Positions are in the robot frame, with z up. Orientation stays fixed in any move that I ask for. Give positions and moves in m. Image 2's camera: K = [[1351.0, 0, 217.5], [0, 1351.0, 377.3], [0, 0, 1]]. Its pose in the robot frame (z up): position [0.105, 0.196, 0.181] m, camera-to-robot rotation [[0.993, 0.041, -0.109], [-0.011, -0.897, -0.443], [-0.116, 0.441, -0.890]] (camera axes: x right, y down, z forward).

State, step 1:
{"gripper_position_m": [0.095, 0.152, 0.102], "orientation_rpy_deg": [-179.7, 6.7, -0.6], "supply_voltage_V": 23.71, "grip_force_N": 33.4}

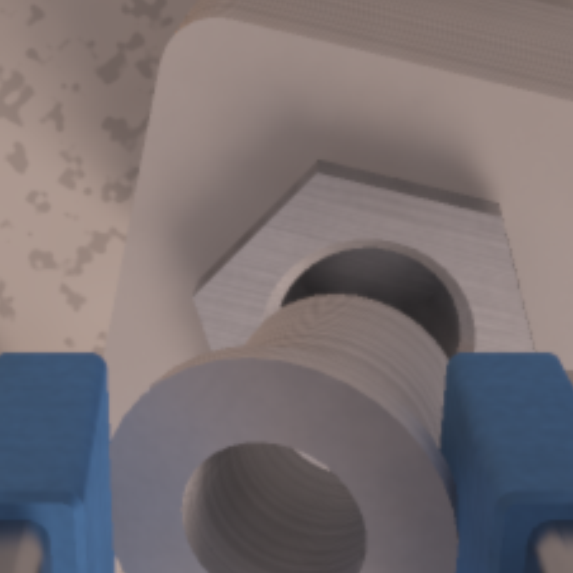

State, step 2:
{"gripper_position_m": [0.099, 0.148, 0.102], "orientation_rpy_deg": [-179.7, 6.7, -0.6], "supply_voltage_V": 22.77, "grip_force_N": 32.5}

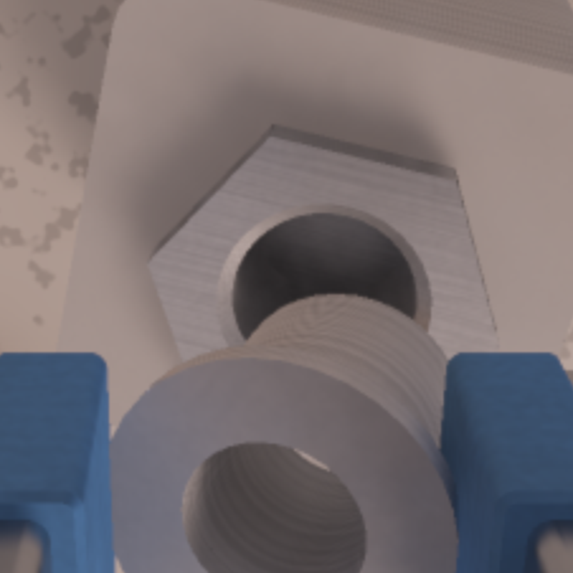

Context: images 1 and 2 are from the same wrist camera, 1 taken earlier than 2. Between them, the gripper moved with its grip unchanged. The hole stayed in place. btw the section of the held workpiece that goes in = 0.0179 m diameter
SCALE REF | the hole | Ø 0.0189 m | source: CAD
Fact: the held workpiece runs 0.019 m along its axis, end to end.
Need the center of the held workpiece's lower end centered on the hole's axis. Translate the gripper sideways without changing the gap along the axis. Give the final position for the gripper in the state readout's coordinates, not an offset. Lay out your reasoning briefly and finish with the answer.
Now at [0.099, 0.148, 0.102]
Move by [-0.003, -0.006, 0.000]
x: 0.099 - 0.003 = 0.096
y: 0.148 - 0.006 = 0.142
z: 0.102 + 0.000 = 0.102
Answer: [0.096, 0.142, 0.102]

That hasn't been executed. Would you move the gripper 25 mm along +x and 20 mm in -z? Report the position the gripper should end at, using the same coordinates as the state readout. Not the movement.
[0.124, 0.148, 0.082]
